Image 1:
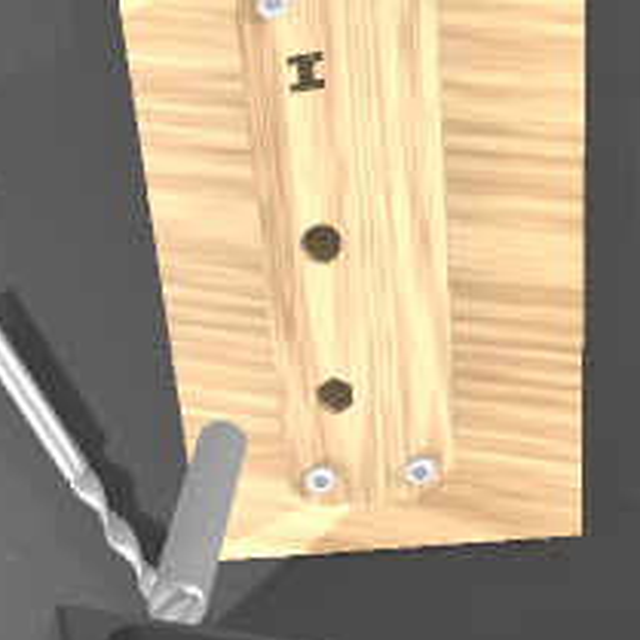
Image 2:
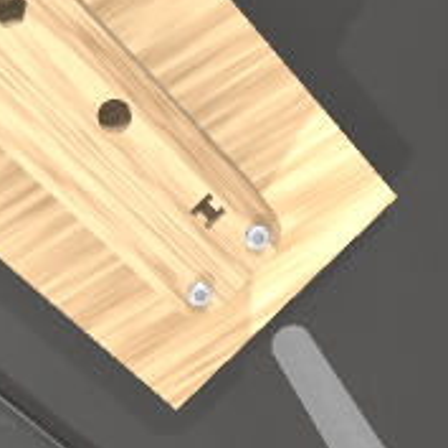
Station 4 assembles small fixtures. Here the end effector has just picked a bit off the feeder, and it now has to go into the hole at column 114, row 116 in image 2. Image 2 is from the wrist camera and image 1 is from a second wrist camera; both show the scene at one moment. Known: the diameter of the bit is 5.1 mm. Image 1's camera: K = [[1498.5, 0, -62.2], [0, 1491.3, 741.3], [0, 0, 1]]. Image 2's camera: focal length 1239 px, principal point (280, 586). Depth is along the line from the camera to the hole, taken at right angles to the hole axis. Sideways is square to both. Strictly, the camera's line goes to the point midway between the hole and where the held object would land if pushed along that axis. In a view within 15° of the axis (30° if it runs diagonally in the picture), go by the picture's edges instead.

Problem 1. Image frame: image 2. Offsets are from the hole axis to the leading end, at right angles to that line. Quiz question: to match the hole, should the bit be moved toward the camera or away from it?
Toward it
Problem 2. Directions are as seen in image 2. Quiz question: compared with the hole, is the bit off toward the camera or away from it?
Away from it
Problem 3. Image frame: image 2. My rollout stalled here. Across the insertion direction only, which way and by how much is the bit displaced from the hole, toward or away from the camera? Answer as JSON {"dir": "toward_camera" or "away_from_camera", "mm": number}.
{"dir": "away_from_camera", "mm": 8.0}
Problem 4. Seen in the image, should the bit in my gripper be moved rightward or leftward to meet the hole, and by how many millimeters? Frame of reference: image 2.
Leftward, 5.4 mm
